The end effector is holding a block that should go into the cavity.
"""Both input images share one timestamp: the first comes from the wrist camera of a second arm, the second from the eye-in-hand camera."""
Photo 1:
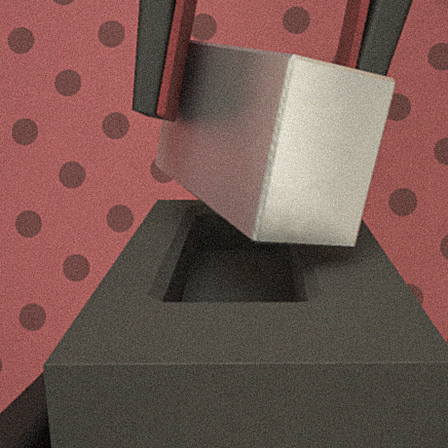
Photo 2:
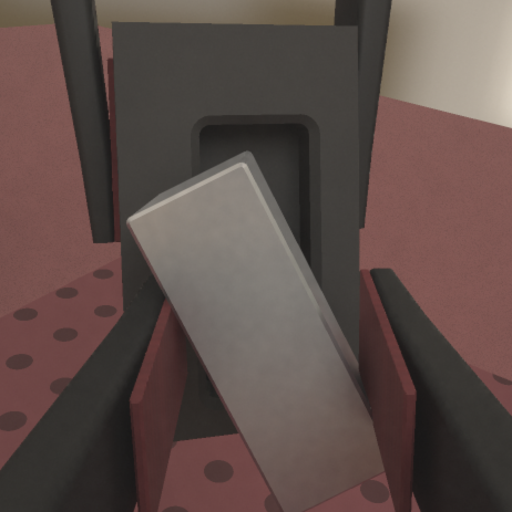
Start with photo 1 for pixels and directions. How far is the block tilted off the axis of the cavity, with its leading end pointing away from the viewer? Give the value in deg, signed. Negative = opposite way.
-1
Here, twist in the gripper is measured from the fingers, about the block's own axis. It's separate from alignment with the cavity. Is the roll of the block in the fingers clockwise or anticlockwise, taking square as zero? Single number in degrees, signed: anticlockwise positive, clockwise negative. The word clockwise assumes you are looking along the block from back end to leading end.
26
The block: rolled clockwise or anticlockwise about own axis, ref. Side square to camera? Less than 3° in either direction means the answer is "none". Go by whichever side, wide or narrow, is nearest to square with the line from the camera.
anticlockwise
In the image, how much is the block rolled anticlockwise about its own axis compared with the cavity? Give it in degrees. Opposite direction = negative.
26
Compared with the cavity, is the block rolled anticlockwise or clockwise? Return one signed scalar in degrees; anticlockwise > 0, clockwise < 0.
26
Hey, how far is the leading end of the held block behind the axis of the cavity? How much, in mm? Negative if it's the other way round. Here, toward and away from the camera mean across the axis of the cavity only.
5.4
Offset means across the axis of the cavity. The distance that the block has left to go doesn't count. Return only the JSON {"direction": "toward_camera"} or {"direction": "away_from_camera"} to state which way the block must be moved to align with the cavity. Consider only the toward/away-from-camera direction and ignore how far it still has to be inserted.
{"direction": "toward_camera"}
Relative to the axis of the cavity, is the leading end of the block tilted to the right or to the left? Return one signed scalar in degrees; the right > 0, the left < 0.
-11
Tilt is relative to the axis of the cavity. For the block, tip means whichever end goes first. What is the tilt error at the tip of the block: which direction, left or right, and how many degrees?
Left, 11°
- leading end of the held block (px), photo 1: x=239, y=201
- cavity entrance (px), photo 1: x=239, y=241
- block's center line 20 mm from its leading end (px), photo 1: x=258, y=108
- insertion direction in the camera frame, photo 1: [-0.01, 0.96, 0.27]
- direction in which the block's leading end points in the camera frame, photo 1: [-0.20, 0.95, 0.24]
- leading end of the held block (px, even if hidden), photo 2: x=266, y=295
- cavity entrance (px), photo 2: x=259, y=262
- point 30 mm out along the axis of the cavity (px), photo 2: x=290, y=297
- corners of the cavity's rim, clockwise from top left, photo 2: x=199, y=125, x=311, y=123, x=315, y=390, x=207, y=402
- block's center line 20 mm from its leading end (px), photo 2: x=266, y=325
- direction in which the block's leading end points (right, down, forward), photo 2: [-0.04, -0.10, 0.99]
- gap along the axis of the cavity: 7.3 mm
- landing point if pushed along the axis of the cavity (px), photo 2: x=260, y=287
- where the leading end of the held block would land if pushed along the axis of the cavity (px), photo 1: x=240, y=233
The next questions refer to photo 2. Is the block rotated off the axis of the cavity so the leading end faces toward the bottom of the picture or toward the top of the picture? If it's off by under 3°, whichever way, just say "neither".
neither
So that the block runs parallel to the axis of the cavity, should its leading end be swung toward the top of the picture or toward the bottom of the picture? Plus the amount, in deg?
1° down
